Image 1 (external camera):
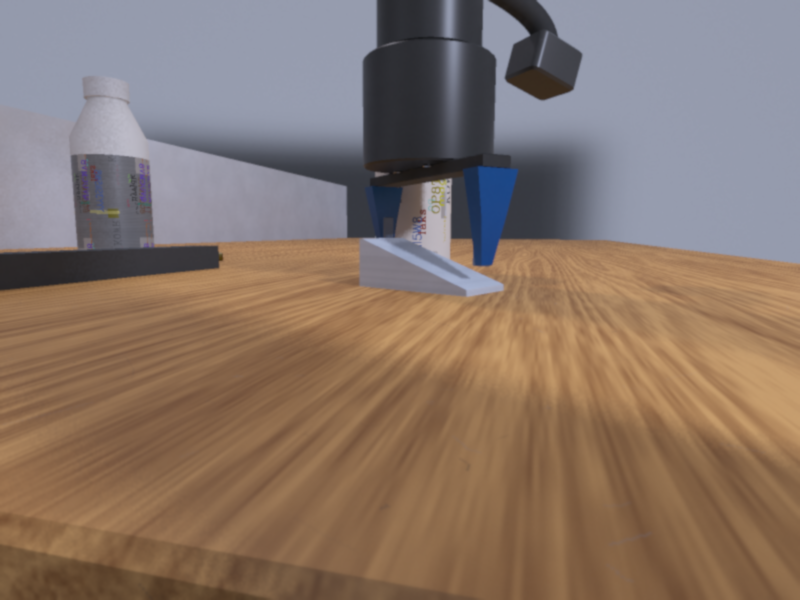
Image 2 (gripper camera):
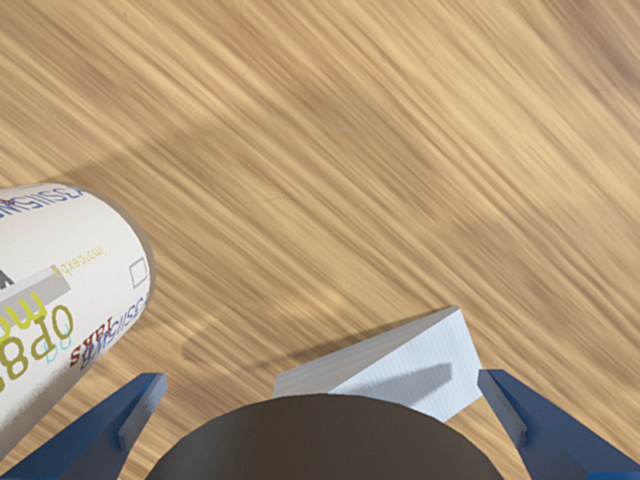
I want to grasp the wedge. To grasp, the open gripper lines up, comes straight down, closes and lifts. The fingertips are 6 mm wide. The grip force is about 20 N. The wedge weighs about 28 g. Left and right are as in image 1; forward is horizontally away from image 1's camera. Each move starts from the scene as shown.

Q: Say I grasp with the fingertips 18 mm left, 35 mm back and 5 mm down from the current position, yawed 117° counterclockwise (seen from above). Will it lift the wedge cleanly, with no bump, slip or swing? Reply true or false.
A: true

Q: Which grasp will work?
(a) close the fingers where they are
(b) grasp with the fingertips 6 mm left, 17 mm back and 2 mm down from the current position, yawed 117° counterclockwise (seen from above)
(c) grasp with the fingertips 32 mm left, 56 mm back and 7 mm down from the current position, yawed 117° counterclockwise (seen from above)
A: (b)

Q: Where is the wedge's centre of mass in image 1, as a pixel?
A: (415, 270)

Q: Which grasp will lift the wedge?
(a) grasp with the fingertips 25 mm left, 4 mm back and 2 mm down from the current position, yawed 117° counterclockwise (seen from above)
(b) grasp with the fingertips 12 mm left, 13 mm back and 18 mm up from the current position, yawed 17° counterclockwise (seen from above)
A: (a)
